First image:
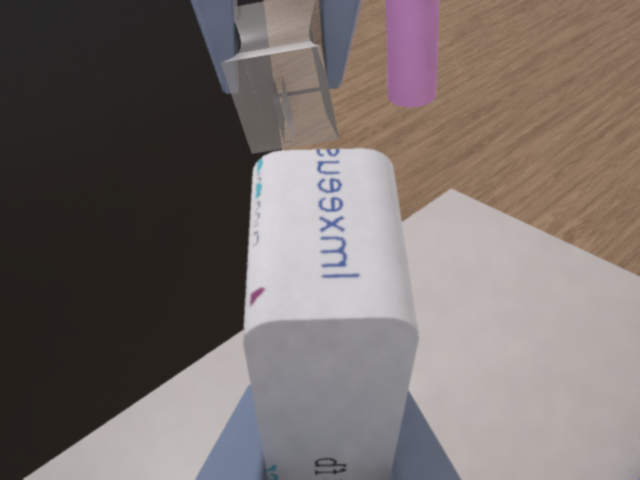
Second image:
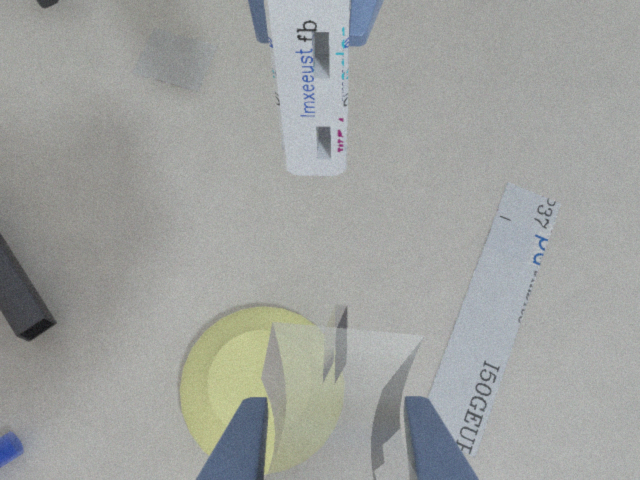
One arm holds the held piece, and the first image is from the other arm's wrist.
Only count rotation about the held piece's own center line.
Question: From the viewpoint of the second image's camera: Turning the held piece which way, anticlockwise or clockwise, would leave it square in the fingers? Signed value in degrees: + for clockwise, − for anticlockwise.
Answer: -10
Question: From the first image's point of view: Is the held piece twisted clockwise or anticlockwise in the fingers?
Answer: anticlockwise
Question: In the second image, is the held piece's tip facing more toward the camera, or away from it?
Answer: away
